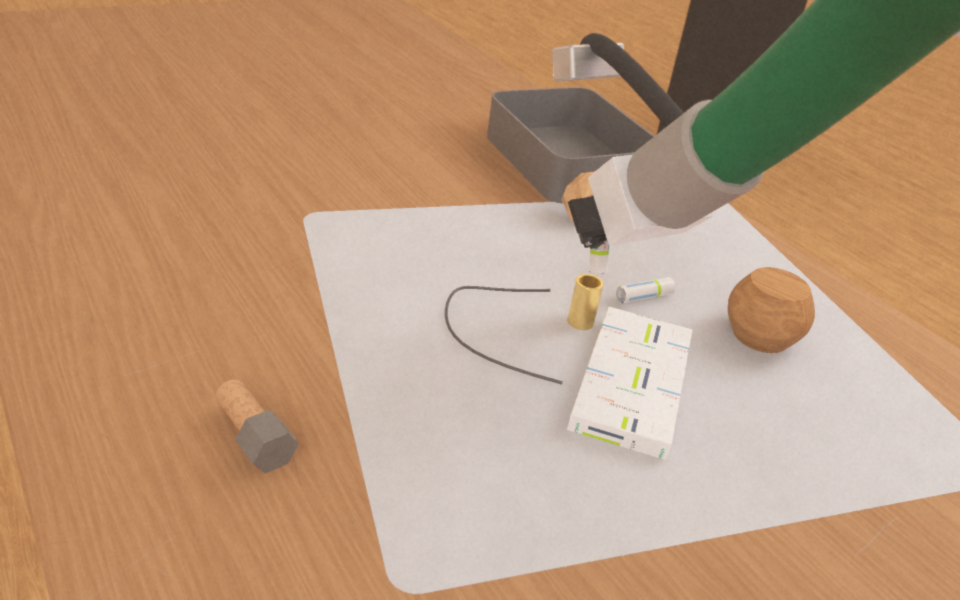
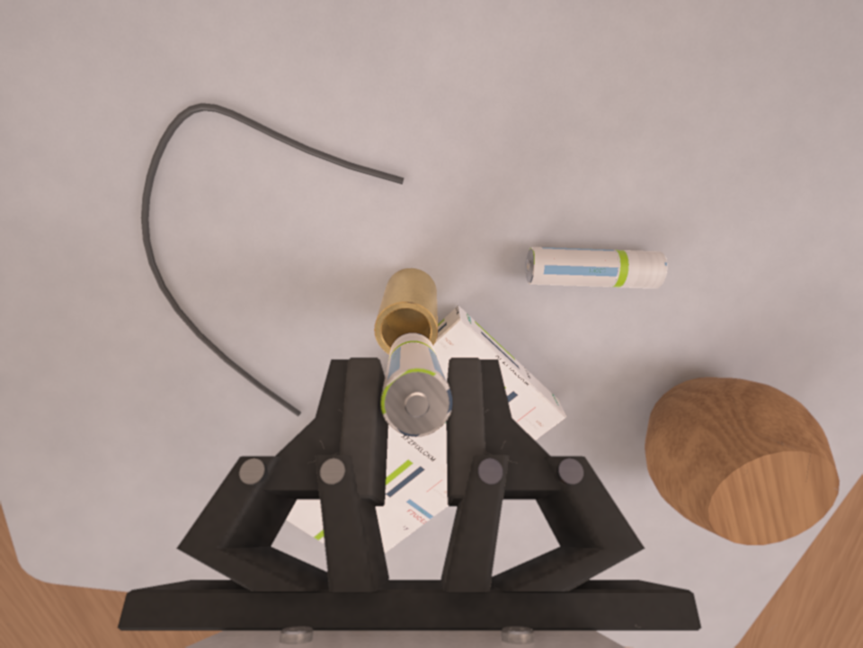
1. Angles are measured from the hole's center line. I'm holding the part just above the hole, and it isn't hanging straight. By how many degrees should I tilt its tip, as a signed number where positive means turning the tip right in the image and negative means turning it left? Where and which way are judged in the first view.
-8°

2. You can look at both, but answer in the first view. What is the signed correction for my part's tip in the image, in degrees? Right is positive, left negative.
-8°

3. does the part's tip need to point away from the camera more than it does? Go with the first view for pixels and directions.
yes

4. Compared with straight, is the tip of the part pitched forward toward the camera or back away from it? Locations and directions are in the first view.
The tip is pitched forward toward the camera.

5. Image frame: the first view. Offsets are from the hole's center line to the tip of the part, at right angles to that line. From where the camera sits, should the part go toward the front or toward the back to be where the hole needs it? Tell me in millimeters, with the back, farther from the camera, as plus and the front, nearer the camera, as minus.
+1.0 mm

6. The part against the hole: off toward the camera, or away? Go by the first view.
toward the camera

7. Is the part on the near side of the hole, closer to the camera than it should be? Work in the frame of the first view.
Yes

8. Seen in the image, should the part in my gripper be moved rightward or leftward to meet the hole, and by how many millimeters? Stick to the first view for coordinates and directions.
Leftward, 4.2 mm

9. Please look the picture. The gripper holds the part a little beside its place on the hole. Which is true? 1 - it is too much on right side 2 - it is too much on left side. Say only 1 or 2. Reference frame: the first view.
1

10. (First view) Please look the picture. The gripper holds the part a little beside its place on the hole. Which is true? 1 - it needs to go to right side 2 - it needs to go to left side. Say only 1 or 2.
2
